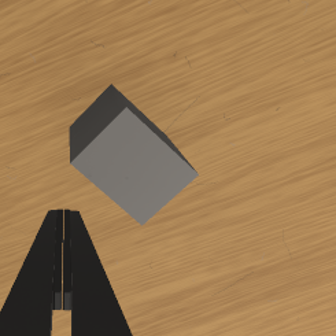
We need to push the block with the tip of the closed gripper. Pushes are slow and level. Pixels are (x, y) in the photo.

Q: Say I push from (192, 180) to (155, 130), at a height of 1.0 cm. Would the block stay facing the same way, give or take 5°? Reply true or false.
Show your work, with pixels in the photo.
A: In the photo, it goes mostly up.
The center of mass is at (125, 147). Projected to the push's height, it's at (121, 138).
The push's line passes right of the center of mass.
Pushing up, right of the center of mass, turns it counterclockwise.
Answer: false
